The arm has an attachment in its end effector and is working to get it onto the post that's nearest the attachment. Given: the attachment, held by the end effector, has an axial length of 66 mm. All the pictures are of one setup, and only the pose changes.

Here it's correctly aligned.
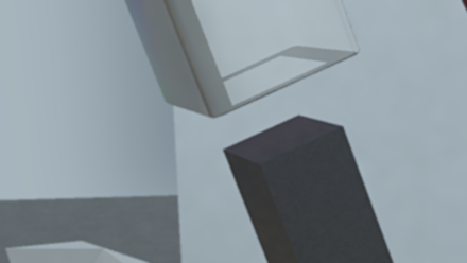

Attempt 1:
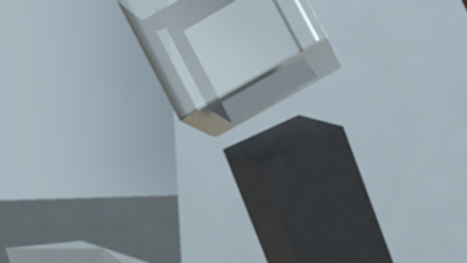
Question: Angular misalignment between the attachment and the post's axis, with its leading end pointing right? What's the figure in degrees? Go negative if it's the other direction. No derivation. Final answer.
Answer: 6.9
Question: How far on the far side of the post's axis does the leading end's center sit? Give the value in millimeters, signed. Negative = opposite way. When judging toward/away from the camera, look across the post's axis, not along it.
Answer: -0.1
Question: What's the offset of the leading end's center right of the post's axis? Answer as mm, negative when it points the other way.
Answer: 0.4
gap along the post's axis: 7.3 mm

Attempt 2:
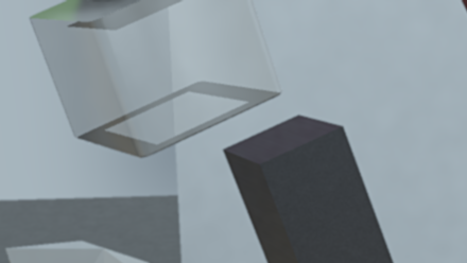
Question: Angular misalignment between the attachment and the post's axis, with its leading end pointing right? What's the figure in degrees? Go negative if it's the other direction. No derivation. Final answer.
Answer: -2.4
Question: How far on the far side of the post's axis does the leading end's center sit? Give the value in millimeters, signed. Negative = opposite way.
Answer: -3.5
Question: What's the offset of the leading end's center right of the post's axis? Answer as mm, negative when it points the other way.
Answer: -13.4
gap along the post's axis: 9.7 mm

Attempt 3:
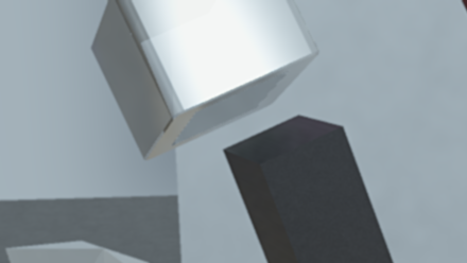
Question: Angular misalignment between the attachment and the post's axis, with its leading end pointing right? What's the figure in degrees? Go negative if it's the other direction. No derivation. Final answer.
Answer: 4.6
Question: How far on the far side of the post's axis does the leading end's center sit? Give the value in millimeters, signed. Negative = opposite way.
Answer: -1.3
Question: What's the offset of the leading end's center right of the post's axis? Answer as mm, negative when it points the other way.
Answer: -5.8
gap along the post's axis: 7.2 mm
